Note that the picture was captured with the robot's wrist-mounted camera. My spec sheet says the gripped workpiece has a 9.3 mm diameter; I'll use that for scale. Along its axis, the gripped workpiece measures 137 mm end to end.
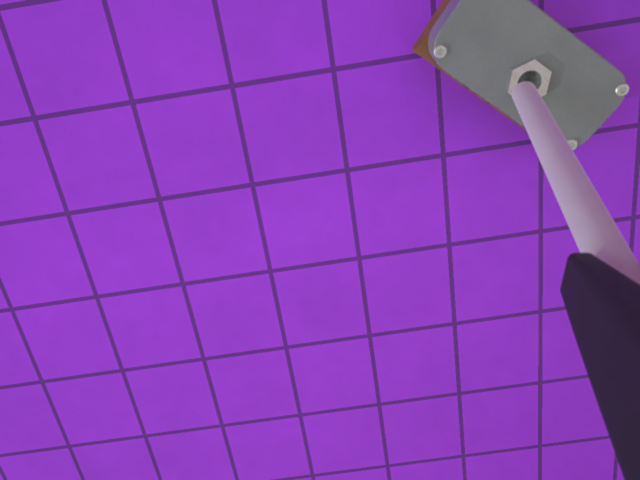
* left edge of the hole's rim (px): [517, 82]
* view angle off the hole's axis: 21°
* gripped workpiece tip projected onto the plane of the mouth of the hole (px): [509, 82]
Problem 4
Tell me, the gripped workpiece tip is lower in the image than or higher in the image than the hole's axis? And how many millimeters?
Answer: 0 mm
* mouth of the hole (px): [529, 82]
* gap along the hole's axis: 22 mm
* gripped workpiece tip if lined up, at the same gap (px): [546, 93]
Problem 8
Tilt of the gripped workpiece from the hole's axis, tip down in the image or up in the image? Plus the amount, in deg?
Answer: 7° up
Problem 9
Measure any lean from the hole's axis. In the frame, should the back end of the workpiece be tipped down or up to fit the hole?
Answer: up
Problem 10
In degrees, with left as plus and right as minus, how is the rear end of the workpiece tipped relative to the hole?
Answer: +5°
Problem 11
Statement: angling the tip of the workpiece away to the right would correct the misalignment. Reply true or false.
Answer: false
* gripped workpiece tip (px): [523, 92]
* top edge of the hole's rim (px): [531, 70]
